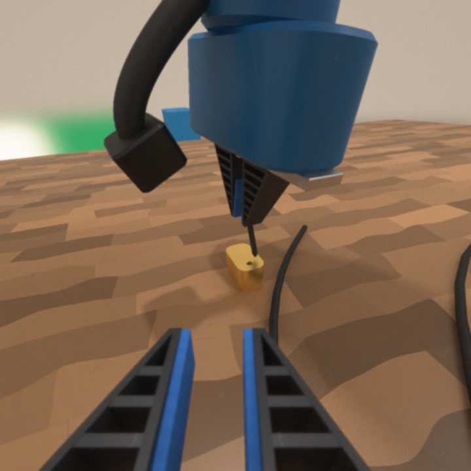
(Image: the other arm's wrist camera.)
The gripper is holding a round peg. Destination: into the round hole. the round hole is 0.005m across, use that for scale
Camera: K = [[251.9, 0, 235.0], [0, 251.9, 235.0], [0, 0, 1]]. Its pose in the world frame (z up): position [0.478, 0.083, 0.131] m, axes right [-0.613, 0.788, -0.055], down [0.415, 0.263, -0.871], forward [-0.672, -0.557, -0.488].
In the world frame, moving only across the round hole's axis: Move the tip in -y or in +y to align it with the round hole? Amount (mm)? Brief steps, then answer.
Move right ≈ -4.5 mm, along [-0.58, 0.82, 0.00]
Move away from the camera ≈ -4.9 mm, along [-0.82, -0.58, 0.00]
y: -4.5 × 0.82 + -4.9 × -0.58 = -0.8 mm
=> 0.8 mm -y
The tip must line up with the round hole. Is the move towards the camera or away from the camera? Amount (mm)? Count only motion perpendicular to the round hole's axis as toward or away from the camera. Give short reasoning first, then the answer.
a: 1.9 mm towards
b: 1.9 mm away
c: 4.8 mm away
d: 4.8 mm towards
Tip at (255, 256), round hole at (249, 263)
Gap along the axis ≈ 2.5 mm
Pushed straight in, it lands at (255, 259)
Its miss has a component of 3.7 px away from the camera
Scale that way ≈ 0.77 px/mm
Offset = 3.7 / 0.77 = 4.8 mm
=> d
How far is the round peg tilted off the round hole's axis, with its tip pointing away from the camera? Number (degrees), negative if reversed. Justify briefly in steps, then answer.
If it were straight, the round peg would be seen about 56° from end-on
It's seen about 71° from end-on
Its rear end leans 71 - 56 = 15° away from the camera, so its tip points towards the camera
=> -15
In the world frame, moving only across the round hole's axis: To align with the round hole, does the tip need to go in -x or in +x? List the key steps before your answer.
Move right ≈ -4.5 mm, along [-0.58, 0.82, 0.00]
Move away from the camera ≈ -4.9 mm, along [-0.82, -0.58, 0.00]
x: -4.5 × -0.58 + -4.9 × -0.82 = 6.6 mm
=> +x
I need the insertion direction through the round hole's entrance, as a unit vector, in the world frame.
[0.00, 0.00, -1.00]
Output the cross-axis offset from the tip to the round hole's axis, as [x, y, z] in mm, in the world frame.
[6.6, -0.9, 0.0]
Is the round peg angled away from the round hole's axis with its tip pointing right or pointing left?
right
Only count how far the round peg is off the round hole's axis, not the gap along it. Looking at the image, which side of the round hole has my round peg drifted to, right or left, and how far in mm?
Right, 4.5 mm
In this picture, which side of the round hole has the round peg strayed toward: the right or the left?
It has strayed toward the right.
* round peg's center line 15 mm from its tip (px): (252, 237)
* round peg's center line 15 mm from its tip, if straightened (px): (255, 239)
